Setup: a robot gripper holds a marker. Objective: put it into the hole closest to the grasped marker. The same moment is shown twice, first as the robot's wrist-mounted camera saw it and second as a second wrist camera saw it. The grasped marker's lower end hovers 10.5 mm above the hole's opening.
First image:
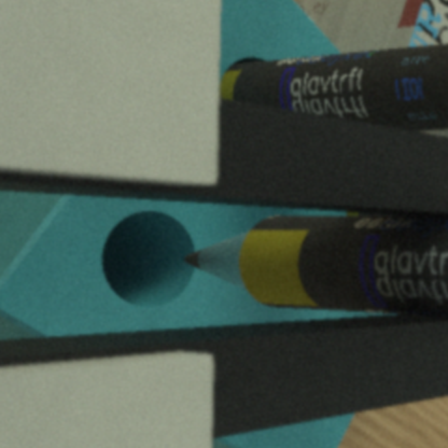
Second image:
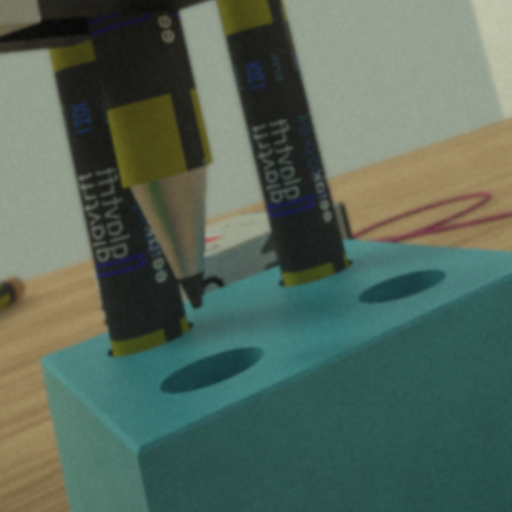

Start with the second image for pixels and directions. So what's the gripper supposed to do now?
It's lined up and straight, so guide it straight in.
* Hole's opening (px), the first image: (150, 258)
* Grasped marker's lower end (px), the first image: (188, 259)
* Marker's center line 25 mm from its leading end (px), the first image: (287, 261)
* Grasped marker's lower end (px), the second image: (197, 307)
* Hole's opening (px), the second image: (212, 369)
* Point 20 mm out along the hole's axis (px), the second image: (186, 252)
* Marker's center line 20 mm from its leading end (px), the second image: (172, 192)
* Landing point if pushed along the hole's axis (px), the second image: (211, 369)
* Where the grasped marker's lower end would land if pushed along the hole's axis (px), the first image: (150, 258)
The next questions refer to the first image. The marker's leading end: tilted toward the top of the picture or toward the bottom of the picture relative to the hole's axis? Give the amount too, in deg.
0.1 deg up
